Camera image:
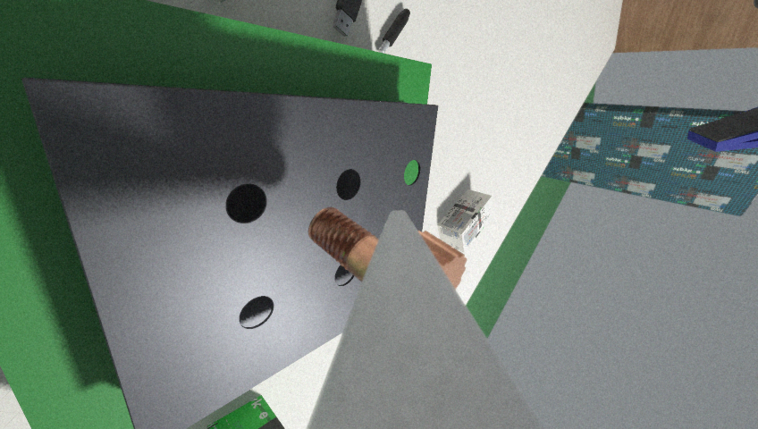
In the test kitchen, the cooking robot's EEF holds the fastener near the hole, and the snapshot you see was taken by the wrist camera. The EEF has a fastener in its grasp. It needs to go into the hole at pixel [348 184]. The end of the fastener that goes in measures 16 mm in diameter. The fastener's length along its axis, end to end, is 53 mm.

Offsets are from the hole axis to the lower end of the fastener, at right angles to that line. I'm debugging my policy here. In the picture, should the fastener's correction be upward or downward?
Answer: Upward
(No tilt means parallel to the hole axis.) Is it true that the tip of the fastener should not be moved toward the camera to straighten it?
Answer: Yes
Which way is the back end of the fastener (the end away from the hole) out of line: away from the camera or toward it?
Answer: Away from the camera
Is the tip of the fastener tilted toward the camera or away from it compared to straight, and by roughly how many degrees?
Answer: Toward the camera, 9°
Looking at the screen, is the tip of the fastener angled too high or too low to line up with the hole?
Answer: Too high
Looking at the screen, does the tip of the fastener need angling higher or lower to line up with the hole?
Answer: Lower
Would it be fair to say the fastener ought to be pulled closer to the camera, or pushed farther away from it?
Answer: pushed
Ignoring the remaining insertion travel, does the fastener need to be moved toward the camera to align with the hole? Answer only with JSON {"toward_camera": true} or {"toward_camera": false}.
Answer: {"toward_camera": false}
